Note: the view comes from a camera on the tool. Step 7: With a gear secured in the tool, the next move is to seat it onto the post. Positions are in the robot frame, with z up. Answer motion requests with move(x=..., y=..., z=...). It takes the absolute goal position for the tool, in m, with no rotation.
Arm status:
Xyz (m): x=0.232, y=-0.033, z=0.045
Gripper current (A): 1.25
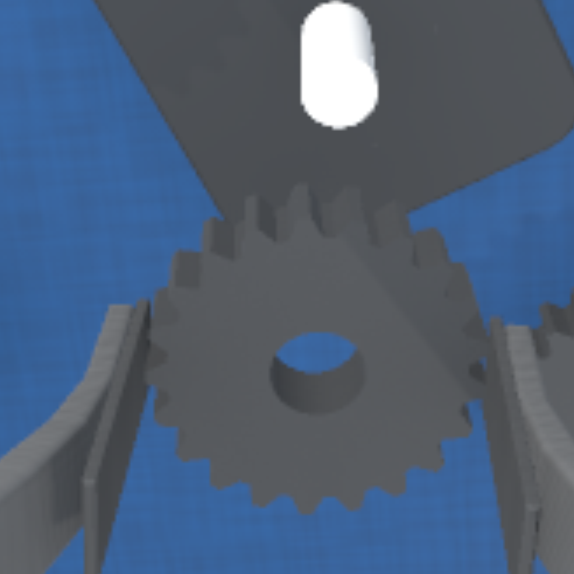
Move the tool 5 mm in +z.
move(x=0.232, y=-0.033, z=0.050)
